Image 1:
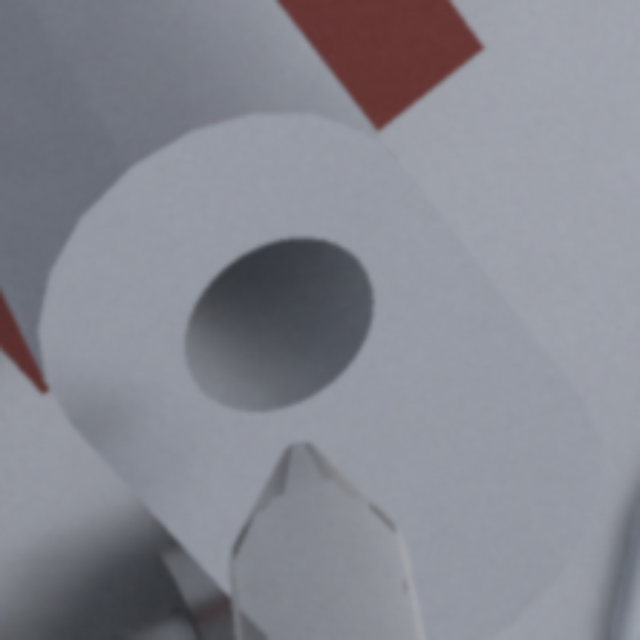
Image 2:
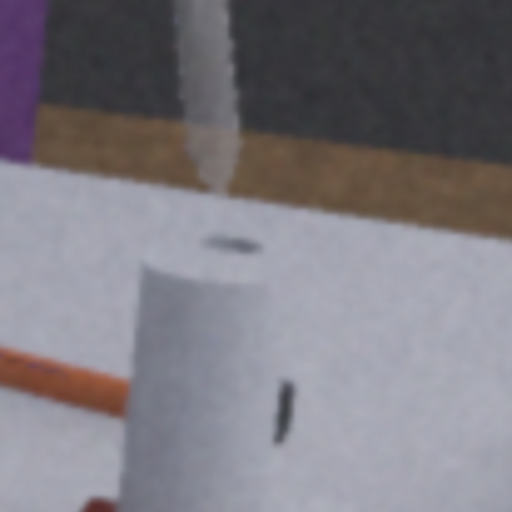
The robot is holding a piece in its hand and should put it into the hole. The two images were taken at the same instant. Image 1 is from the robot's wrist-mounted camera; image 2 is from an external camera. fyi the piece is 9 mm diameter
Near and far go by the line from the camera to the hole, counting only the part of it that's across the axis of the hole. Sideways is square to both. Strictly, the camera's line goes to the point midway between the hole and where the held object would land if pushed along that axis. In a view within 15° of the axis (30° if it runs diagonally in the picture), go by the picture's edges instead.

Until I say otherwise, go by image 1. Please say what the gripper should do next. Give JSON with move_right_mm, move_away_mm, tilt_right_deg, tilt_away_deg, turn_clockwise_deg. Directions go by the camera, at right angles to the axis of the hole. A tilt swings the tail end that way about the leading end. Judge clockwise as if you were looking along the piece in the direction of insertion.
{"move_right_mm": 2.8, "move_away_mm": -0.9, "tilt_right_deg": 14, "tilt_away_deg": 9, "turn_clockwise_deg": 0}
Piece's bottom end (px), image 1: (301, 459)
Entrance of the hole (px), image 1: (280, 325)
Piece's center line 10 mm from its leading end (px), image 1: (322, 592)
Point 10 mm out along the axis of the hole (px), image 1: (351, 438)
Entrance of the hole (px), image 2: (230, 244)
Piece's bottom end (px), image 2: (218, 195)
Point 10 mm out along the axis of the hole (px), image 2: (236, 187)
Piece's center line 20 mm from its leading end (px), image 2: (207, 78)
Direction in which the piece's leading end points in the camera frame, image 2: [0.10, 1.00, 0.02]
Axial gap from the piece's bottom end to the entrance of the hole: 8 mm
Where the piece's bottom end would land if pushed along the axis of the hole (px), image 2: (213, 242)
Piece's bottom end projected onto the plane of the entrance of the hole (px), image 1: (243, 363)

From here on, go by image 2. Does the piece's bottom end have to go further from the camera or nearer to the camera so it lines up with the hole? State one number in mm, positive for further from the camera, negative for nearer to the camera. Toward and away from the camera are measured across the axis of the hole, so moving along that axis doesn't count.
0

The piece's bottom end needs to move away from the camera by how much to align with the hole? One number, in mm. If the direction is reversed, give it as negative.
0

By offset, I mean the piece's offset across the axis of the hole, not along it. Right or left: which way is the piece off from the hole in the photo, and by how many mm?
Left, 3 mm

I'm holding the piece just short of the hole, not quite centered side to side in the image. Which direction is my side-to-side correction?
Rightward.
